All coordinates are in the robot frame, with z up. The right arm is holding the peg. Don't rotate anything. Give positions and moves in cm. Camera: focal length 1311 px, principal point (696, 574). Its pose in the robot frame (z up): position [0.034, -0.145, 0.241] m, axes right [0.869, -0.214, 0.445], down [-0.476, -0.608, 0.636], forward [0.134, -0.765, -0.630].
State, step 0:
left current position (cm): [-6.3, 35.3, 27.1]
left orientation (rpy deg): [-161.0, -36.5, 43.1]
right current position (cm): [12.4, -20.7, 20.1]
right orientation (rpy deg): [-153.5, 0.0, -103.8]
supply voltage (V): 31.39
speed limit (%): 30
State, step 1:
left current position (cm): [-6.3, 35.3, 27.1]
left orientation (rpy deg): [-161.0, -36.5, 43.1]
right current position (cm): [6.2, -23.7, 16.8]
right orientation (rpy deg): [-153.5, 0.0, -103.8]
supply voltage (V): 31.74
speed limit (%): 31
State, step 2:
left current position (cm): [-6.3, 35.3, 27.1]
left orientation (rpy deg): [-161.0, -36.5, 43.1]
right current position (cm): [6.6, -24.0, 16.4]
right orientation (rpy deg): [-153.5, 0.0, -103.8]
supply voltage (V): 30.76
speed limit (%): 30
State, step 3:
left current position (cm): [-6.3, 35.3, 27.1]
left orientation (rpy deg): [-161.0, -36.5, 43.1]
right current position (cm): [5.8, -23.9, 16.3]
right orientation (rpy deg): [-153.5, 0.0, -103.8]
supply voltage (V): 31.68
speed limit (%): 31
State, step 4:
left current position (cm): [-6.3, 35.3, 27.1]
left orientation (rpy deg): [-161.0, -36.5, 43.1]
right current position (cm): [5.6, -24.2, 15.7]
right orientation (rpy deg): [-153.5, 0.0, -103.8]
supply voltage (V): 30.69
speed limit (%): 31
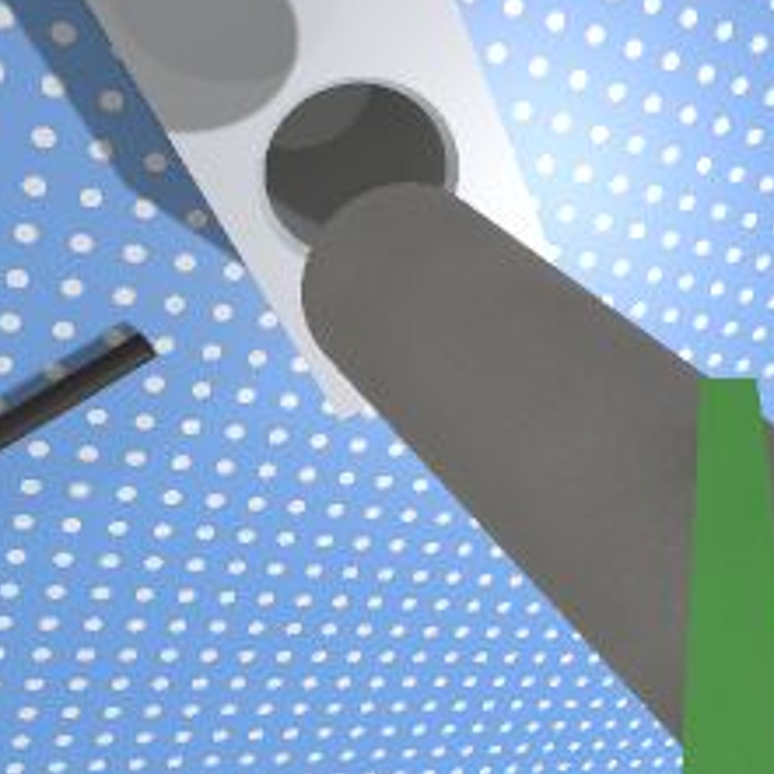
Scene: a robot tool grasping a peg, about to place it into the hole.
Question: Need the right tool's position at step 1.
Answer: [6.2, -23.7, 16.8]
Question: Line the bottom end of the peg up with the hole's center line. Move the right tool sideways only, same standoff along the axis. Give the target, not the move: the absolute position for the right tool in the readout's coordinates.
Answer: [5.9, -24.5, 15.7]
